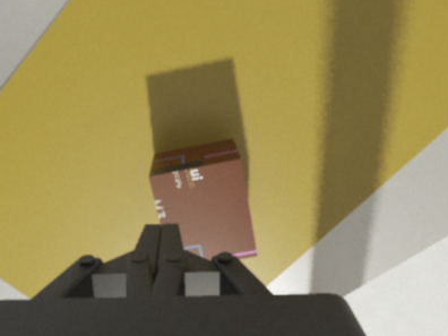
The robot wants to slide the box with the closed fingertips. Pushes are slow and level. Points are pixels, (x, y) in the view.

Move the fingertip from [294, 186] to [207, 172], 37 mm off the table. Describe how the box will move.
It slides, and turns counterclockwise by about 40° (seen from above).
